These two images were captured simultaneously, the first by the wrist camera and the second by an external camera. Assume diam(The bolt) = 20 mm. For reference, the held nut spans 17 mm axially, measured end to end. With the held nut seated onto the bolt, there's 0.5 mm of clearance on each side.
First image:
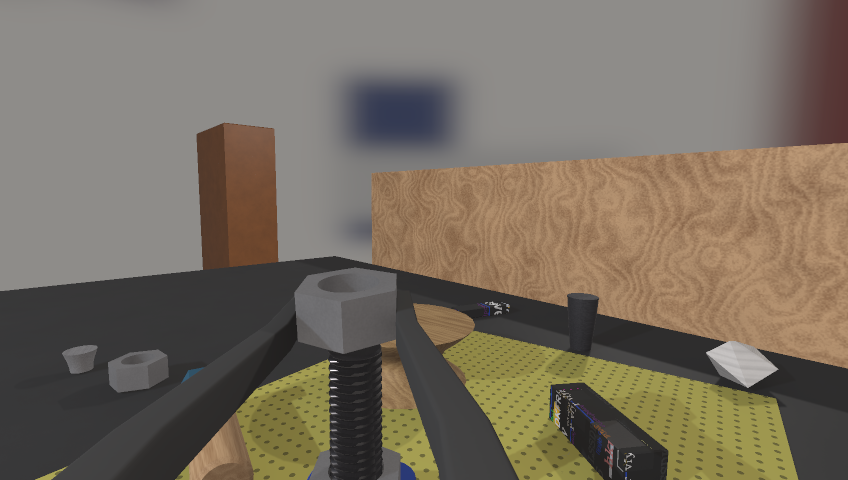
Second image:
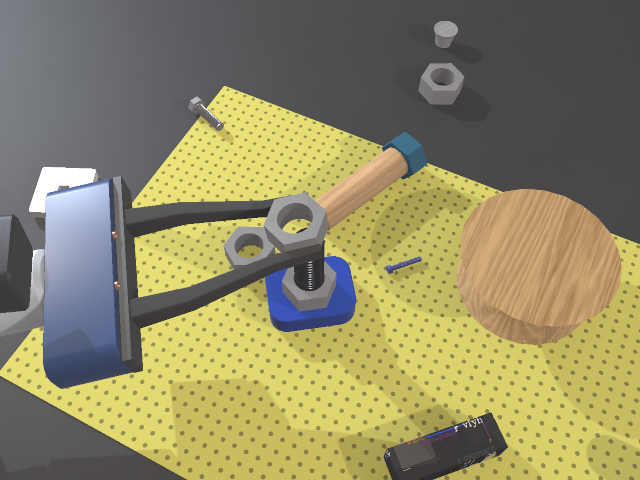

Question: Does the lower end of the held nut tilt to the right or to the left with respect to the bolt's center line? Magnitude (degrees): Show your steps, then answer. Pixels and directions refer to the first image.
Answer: Lower end at (351, 329)
10 mm back along its center line: (349, 301)
If it were straight, that would be at (350, 301)
The difference has a component of 0.9 px to the left
At about 2.94 px/mm, that's 0.9 / 2.94 = 0.3 mm
Its top leans asin(0.3 / 10) = 2° that way, so its lower end points to the right
Answer: 2 deg right

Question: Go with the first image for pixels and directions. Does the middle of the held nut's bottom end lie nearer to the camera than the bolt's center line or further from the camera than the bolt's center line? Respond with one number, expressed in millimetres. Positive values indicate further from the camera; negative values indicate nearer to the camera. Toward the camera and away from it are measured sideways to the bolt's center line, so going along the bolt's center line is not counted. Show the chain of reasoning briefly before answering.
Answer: The first image: lower end at (351, 329), bolt at (355, 346)
The second image: lower end at (298, 233), bolt at (308, 240)
Let g be the gap along the axis, d the offset away from the first image's camera, and s the offset to the right in the first image
s ≈ -1.4 mm
In the first image it looks 6.1 mm out along the axis: 0.94 g + 0.35 d = 6.1
In the second image it looks -5.8 mm across the axis (right is positive): 0.95 d + 0.3 s = -5.8
Solving: g = 8.6 mm, d = -5.7 mm
Answer: -5.7

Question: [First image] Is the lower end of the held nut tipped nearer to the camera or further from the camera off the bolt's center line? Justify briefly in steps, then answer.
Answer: If it were straight, the held nut would be seen about 72° from end-on
It's seen about 66° from end-on
Its top leans 72 - 66 = 6° nearer to the camera, so its lower end points further from the camera
Answer: further
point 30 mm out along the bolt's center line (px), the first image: (354, 265)
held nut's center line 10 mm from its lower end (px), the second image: (296, 224)
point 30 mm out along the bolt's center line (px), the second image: (307, 212)
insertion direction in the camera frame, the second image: [0.00, 0.52, 0.86]
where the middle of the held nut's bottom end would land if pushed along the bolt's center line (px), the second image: (298, 241)
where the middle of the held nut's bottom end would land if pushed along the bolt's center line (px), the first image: (351, 352)
